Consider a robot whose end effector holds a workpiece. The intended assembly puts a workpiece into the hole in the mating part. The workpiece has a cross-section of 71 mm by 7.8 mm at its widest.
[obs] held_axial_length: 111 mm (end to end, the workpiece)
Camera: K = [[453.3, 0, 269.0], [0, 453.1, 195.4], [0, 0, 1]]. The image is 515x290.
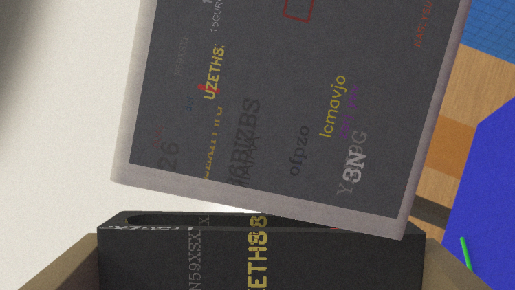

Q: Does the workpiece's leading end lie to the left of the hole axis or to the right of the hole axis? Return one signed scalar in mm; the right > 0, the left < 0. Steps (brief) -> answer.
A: Tip at (262, 209), hole at (262, 221)
Gap along the axis ≈ 7.4 mm
Pushed straight in, it lands at (261, 239)
Its miss has a component of 0.2 px to the left
Scale that way ≈ 3.81 px/mm
Offset = 0.2 / 3.81 = 0.1 mm
=> -0.1

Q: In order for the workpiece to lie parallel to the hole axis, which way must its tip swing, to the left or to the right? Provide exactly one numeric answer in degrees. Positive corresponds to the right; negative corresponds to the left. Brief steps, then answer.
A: Tip at (262, 209)
30 mm back along its center line: (291, 83)
If it were straight, that would be at (264, 80)
The difference has a component of 27.2 px to the right
At about 4.39 px/mm, that's 27.2 / 4.39 = 6.2 mm
Its tail end leans asin(6.2 / 30) = 12° that way, so its tip points to the left
=> 12

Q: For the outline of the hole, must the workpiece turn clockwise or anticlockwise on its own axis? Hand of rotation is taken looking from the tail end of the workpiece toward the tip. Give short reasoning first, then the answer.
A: Across its tip, its midline runs from (112, 178) to (398, 236)
Matched to the hole, that would run from (116, 176) to (403, 240)
So it's rolled about 6° anticlockwise
=> clockwise

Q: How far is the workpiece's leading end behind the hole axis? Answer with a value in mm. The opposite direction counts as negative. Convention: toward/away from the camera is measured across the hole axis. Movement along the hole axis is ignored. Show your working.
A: Tip at (262, 209), hole at (262, 221)
Gap along the axis ≈ 7.4 mm
Pushed straight in, it lands at (261, 239)
Its miss has a component of 17.8 px toward the viewer
Scale that way ≈ 0.93 px/mm
Offset = 17.8 / 0.93 = 19.1 mm
=> -19.1

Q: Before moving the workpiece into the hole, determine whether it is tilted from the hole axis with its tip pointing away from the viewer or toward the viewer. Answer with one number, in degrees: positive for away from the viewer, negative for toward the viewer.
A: 1

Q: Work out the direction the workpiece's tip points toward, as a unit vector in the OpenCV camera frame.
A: [-0.23, 0.96, 0.17]

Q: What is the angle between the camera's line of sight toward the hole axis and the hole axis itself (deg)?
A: 77
